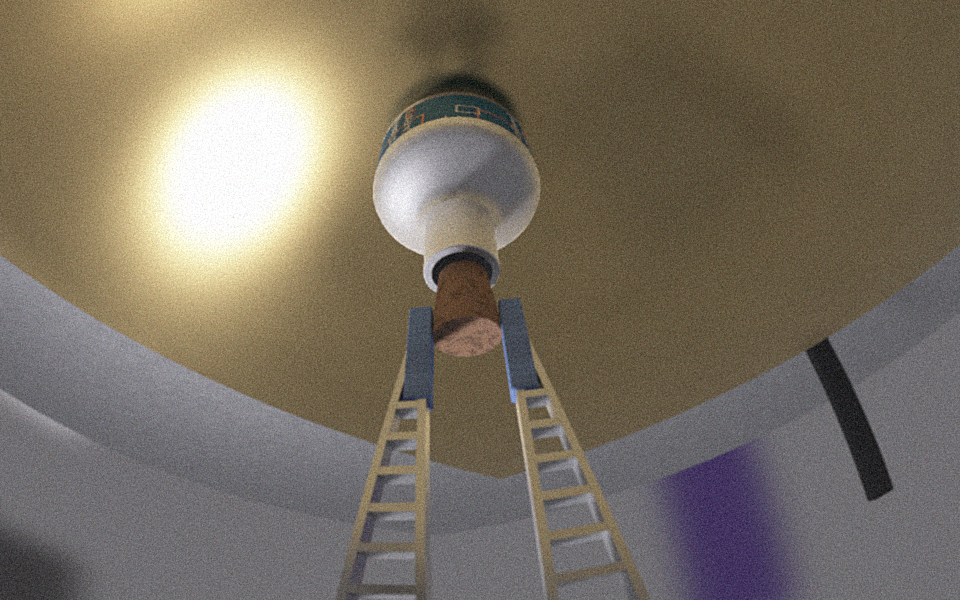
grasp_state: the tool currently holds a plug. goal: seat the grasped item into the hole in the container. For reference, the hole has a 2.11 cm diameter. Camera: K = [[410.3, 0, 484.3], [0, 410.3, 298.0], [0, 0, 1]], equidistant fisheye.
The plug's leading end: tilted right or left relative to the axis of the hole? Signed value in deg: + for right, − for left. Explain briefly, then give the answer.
Leading end at [463, 278]
20 mm back along its center line: [466, 324]
If it were straight, that would be at [466, 324]
The difference has a component of 0.0 px left
At about 3.17 px/mm, that's 0.0 / 3.17 = 0.0 mm
Its rear end leans asin(0.0 / 20) = 0° that way
Answer: 0
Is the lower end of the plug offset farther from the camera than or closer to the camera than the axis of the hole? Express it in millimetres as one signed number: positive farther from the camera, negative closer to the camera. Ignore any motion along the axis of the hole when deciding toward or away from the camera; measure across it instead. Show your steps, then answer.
Leading end at [463, 278], hole at [462, 274]
Gap along the axis ≈ 0.1 mm
Pushed straight in, it lands at [463, 277]
Its miss has a component of 3.7 px farther from the camera
Scale that way ≈ 2.0 px/mm
Offset = 3.7 / 2.0 = 1.8 mm
Answer: 1.8
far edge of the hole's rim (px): [463, 294]
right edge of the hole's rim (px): [492, 272]
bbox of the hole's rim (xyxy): [431, 251, 492, 294]
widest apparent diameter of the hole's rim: 61 px
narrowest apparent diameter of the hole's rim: 42 px
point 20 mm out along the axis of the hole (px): [465, 320]
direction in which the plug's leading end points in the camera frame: [-0.09, -0.76, 0.65]
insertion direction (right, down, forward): [-0.09, -0.76, 0.65]
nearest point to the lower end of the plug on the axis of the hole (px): [462, 274]
